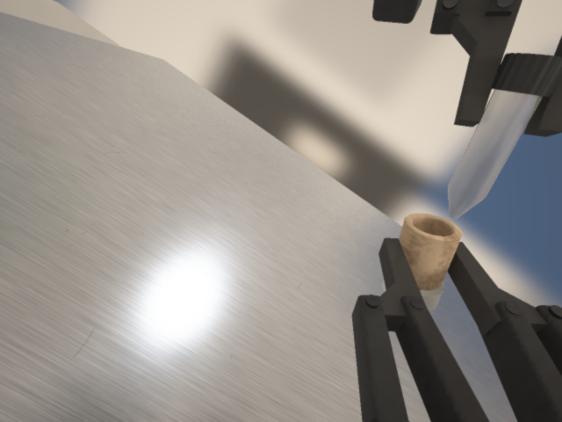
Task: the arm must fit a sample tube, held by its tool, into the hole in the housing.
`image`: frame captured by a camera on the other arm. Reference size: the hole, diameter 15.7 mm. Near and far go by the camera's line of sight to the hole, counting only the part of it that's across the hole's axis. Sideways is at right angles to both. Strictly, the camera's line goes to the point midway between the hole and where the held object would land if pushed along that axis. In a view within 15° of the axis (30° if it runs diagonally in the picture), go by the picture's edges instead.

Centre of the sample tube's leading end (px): (453, 216)
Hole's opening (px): (432, 225)
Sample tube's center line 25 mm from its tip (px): (483, 158)
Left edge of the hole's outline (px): (412, 219)
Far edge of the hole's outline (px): (435, 218)
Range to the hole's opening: 13.1 cm
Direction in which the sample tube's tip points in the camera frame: [-0.13, 0.86, 0.49]
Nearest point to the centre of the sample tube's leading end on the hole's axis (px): (436, 214)
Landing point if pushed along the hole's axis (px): (448, 227)
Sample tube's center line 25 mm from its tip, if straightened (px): (476, 157)

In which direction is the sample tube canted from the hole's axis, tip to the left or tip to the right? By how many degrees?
5 degrees left

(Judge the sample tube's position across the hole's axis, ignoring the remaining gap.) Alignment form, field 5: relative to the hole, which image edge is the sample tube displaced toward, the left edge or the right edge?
Right edge

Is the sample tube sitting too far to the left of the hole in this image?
No
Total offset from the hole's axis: 6.3 mm
